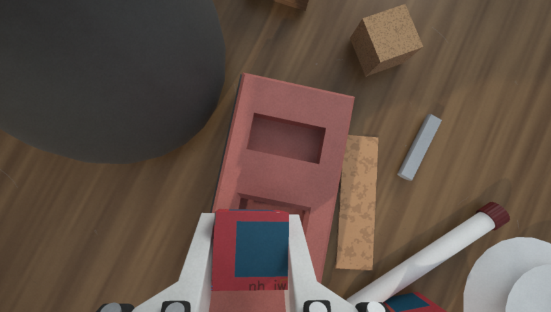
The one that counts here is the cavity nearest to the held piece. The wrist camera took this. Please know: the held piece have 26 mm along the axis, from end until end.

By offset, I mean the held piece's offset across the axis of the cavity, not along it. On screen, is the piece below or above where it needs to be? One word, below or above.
above
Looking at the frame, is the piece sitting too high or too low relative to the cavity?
Too high
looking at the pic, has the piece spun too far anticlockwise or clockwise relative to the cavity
anticlockwise
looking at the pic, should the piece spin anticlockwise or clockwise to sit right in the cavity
clockwise
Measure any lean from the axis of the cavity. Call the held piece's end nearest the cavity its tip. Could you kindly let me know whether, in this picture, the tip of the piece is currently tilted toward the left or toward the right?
The tip is tilted toward the left.
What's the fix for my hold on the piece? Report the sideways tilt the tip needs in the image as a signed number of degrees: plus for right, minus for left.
4°
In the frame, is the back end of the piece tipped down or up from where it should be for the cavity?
up
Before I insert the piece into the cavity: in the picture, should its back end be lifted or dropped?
Dropped
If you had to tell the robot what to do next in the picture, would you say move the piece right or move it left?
I'd say move it right.
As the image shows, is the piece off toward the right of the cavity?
No
